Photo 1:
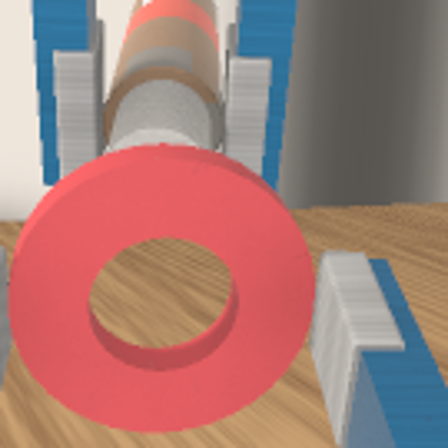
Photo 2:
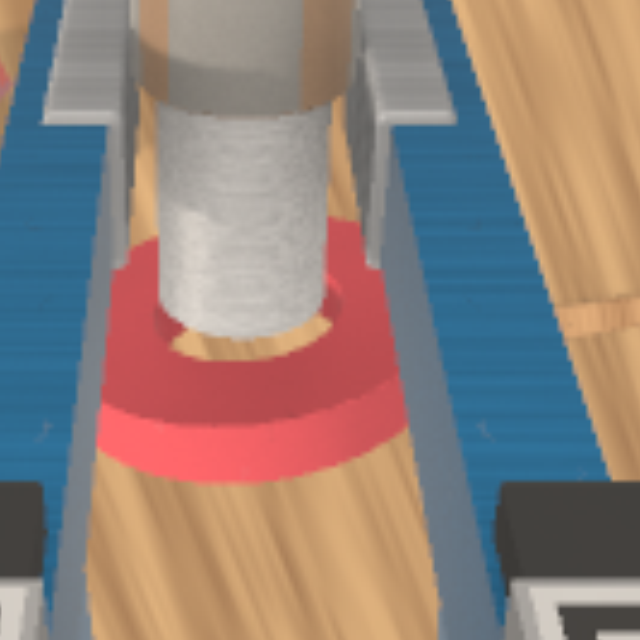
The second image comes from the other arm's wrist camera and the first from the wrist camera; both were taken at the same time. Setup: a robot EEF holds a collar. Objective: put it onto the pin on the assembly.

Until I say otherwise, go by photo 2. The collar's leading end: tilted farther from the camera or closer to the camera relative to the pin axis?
Farther
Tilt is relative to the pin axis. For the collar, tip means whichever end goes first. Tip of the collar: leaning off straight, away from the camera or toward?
Away
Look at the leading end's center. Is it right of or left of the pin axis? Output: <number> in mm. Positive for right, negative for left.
0.9
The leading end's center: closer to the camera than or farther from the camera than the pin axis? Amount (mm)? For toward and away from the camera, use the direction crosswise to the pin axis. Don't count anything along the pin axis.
Farther, 16.7 mm
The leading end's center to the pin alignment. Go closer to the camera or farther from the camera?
Closer
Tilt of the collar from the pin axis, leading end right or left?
Left
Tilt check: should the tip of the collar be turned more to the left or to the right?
right
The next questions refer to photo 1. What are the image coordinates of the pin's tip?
x=156, y=180
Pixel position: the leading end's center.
x=159, y=285
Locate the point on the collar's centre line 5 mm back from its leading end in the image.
x=161, y=297
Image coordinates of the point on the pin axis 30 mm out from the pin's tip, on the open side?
x=149, y=246
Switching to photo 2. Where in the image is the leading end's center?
x=247, y=306
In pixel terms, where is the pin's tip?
x=241, y=290
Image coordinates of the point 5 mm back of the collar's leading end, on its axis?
x=251, y=334
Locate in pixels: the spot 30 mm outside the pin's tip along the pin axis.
x=239, y=467
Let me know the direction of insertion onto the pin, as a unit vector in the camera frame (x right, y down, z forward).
[0.00, -0.92, -0.40]
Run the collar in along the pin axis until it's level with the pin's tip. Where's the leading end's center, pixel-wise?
x=248, y=227
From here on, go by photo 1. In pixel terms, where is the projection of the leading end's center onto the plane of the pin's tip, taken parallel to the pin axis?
x=162, y=254
